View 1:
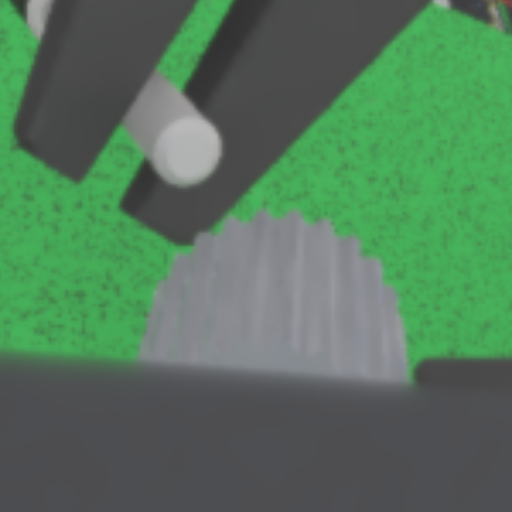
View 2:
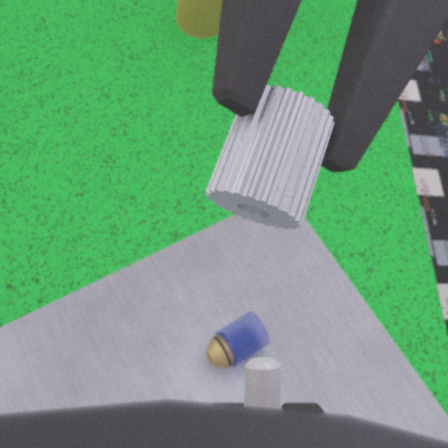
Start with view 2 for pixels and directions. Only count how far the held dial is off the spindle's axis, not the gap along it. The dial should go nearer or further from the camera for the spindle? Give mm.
Nearer, 4.5 mm.
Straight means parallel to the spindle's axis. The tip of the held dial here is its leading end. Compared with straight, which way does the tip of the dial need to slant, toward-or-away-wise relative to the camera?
Away from the camera
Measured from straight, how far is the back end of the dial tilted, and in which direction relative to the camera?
11°, away from the camera
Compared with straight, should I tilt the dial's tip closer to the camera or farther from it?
Farther from the camera.
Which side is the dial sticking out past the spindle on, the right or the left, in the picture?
left
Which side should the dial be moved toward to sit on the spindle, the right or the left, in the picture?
right
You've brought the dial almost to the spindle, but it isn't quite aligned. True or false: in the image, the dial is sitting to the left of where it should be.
True
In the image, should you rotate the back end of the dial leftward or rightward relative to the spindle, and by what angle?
Leftward, 18°
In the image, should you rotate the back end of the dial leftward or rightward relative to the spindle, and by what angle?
Leftward, 18°
